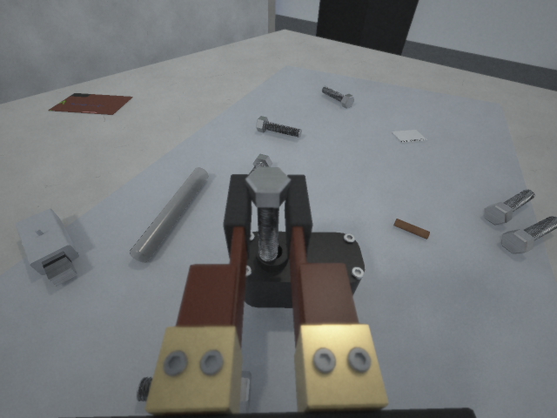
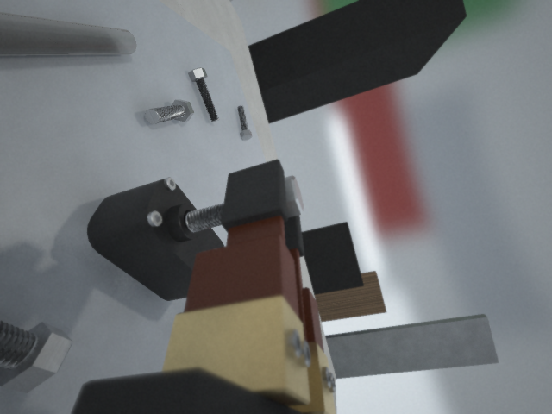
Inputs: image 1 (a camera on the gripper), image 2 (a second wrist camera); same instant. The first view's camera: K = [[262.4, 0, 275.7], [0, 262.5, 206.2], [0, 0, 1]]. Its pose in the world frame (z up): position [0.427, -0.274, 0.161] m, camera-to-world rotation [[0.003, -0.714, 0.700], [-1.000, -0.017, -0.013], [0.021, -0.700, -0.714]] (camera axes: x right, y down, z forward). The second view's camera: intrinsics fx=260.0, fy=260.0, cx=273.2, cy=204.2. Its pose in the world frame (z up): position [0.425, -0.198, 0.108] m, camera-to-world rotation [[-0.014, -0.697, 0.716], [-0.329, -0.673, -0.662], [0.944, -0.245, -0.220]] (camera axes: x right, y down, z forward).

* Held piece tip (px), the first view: (268, 253)
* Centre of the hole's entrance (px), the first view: (272, 251)
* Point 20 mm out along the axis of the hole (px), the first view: (273, 227)
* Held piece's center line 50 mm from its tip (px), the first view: (268, 182)
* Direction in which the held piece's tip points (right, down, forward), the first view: [-0.02, 0.70, 0.71]
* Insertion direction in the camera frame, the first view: [-0.02, 0.70, 0.71]
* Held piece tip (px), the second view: (191, 222)
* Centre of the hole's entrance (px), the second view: (190, 220)
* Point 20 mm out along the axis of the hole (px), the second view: (227, 211)
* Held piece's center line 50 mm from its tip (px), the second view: (293, 195)
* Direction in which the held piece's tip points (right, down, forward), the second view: [-0.94, 0.24, 0.22]
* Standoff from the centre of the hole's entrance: 0.28 cm
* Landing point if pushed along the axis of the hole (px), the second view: (186, 223)
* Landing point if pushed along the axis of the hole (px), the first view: (268, 256)
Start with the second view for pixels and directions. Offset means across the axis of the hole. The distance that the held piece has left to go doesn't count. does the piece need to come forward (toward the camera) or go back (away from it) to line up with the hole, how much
back, 4.3 mm
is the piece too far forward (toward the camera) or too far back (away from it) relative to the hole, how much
too far forward, 4.3 mm
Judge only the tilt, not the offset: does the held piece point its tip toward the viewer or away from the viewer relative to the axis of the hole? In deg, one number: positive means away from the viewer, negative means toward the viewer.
0
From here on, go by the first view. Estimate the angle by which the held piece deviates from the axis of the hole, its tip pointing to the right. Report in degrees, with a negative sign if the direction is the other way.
0
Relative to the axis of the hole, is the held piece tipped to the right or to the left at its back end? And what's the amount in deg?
0 deg
